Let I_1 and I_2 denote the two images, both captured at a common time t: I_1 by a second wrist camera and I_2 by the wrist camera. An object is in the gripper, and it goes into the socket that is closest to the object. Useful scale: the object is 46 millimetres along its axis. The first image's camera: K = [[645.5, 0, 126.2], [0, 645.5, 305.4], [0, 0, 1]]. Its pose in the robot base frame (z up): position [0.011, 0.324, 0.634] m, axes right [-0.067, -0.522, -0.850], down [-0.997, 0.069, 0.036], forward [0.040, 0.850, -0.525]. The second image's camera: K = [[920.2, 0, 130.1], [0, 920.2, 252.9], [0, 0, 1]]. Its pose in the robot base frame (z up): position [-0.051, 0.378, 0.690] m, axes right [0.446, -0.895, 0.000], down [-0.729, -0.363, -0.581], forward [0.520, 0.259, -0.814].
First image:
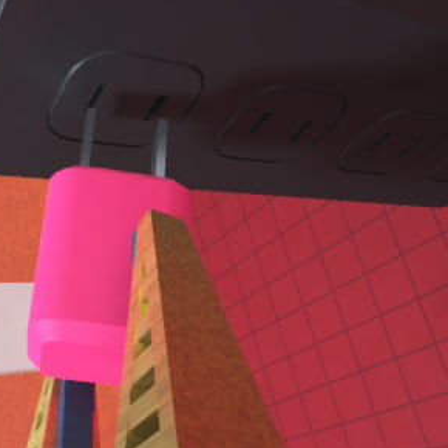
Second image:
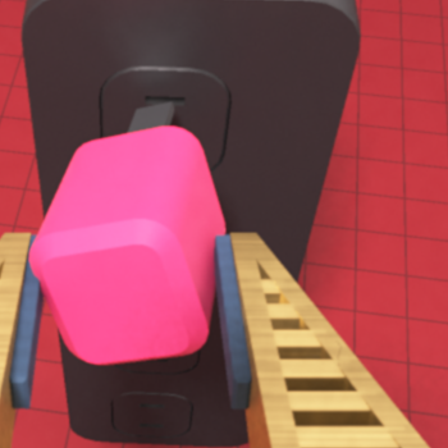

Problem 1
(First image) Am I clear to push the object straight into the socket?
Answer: Not yet. Tilt the object's tail end 19.0 degrees right and 6.6 degrees away from the camera, pivoting on its tip. Turn it 19.9 degrees clockwise, as seen from its tail end. Shift the object 1.4 mm right and 1.8 mm away from the camera. Then push it straight in.

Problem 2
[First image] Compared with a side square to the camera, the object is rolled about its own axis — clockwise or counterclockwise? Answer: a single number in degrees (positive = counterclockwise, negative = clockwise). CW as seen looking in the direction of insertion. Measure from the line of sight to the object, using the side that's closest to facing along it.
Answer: -4.1

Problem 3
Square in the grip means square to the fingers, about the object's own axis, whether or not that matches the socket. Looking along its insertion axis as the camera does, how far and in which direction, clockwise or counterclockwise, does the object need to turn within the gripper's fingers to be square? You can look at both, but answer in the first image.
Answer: It needs to turn 17.7° clockwise in the fingers.

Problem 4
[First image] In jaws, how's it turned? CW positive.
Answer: -17.7°
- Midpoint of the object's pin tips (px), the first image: (125, 124)
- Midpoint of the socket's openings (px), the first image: (126, 103)
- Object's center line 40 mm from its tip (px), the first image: (105, 329)
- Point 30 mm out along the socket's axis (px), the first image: (175, 241)
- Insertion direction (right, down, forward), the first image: [-0.27, -0.89, 0.38]
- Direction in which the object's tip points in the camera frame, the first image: [0.07, -0.90, 0.42]
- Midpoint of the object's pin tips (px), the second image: (166, 141)
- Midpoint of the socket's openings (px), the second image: (164, 126)
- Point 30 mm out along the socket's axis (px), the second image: (158, 265)
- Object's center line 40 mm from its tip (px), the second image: (124, 279)
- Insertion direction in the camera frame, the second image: [0.05, -0.81, 0.58]
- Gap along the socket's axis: 5.5 mm
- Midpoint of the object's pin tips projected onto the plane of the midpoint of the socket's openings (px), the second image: (167, 117)
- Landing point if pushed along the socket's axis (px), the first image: (117, 100)

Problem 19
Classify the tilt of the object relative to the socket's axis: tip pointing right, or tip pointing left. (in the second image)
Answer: Right

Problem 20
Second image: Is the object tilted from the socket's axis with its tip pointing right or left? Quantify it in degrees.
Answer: Right, 7.3 degrees
